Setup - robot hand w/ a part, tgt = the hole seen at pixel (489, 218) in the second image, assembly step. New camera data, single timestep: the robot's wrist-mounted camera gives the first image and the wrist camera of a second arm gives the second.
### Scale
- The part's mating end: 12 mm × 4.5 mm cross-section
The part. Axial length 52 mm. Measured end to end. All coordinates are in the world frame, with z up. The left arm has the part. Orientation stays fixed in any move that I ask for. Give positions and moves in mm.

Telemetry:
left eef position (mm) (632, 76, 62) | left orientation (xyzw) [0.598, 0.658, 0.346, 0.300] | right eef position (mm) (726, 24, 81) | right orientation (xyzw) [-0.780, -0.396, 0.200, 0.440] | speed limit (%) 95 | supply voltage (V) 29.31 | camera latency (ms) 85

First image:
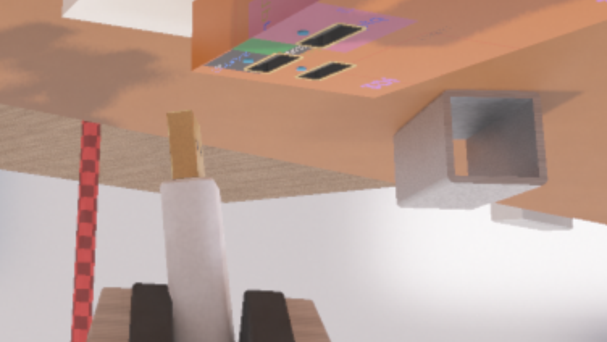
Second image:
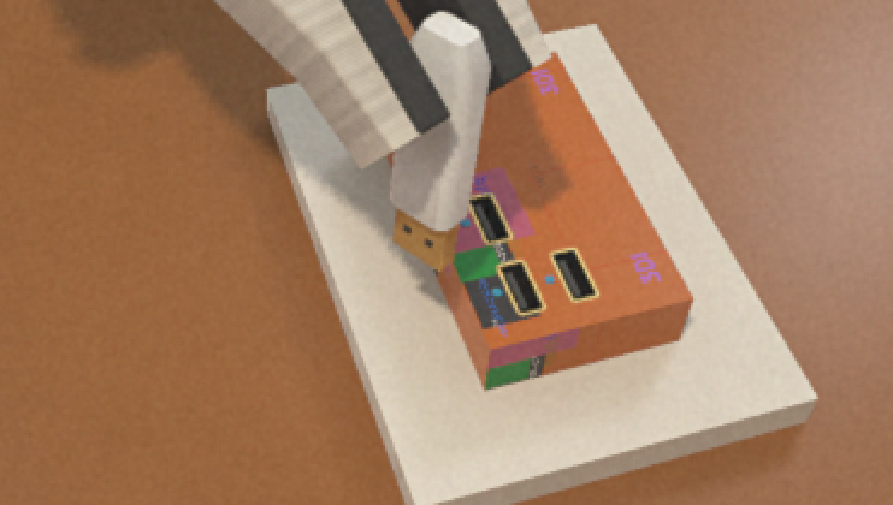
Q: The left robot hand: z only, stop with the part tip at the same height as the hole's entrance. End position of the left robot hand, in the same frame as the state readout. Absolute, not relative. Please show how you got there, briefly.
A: Now at (632, 76, 62)
Move by (0, 0, -14)
x: 632 + 0 = 632
y: 76 + 0 = 76
z: 62 - 14 = 48
=> (632, 76, 48)
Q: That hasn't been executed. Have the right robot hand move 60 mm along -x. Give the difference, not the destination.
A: (-60, 0, 0)
